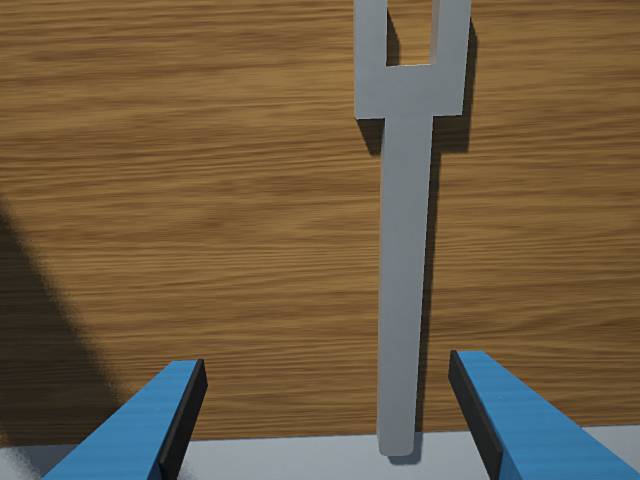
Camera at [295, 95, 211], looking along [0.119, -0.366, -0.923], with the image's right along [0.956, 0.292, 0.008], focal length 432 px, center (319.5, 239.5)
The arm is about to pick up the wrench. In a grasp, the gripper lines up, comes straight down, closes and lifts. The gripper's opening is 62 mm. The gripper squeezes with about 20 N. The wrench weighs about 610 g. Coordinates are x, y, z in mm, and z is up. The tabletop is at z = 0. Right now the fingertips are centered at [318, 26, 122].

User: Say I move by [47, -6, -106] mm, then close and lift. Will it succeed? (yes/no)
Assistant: no

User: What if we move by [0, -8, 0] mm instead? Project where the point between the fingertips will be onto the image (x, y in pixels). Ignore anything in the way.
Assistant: [318, 390]

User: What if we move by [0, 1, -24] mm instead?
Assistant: [326, 313]
